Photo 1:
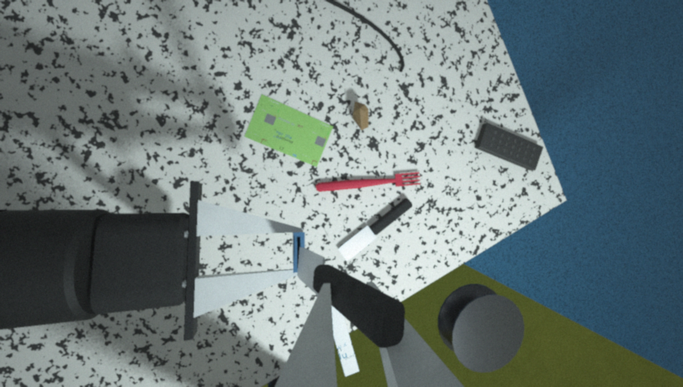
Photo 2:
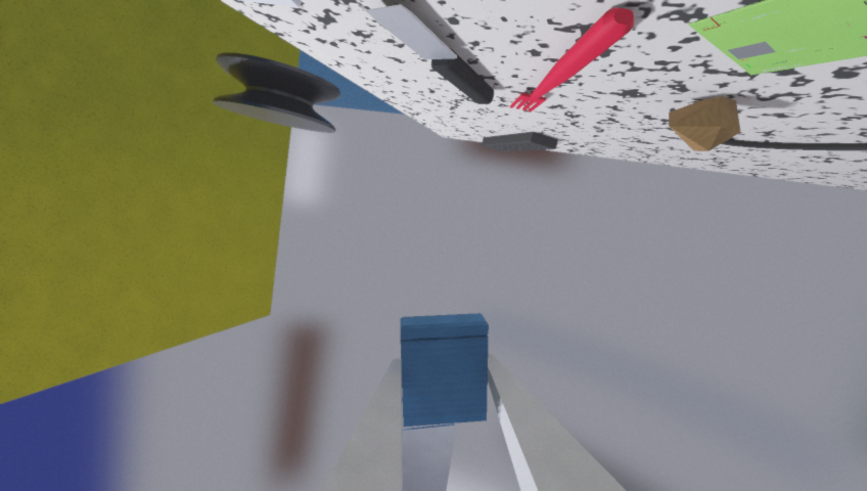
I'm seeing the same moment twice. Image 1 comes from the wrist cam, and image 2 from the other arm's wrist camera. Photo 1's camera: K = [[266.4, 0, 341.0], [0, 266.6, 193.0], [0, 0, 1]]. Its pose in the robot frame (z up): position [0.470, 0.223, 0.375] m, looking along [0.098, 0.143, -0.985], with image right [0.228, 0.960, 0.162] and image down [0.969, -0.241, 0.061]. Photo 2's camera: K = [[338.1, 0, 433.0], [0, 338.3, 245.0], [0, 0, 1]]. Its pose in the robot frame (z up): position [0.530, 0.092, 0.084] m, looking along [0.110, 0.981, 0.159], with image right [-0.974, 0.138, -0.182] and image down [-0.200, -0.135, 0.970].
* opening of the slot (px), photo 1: [298, 252]
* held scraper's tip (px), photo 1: [298, 261]
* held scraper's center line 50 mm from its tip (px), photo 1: [320, 275]
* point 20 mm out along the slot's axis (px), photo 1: [299, 254]
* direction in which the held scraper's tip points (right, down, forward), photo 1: [-0.40, 0.06, 0.91]
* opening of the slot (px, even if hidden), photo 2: [444, 415]
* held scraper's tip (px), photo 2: [427, 427]
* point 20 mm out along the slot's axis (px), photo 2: [444, 460]
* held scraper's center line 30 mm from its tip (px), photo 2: [421, 476]
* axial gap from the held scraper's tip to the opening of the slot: 4.5 mm
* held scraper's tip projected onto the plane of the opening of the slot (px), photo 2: [427, 416]
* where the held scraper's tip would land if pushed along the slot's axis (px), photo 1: [298, 260]
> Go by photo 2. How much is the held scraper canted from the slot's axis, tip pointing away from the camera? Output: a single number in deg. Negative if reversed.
-13.2
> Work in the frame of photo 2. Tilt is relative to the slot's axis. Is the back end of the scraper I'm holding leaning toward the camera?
No.
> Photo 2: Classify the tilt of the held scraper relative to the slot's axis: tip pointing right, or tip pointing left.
right
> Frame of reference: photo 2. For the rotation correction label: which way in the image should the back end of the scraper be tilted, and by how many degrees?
Right, 5.6°
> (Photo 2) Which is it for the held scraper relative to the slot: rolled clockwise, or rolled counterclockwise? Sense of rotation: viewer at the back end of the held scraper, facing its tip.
clockwise
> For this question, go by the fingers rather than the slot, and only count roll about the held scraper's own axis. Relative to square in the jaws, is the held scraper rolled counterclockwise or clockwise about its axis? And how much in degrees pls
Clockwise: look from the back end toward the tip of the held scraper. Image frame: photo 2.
clockwise, 5.9°
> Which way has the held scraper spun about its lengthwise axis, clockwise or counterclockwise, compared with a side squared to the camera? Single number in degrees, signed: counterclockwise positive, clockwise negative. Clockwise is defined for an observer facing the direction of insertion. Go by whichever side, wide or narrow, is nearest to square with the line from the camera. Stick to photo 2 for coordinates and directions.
-14.9
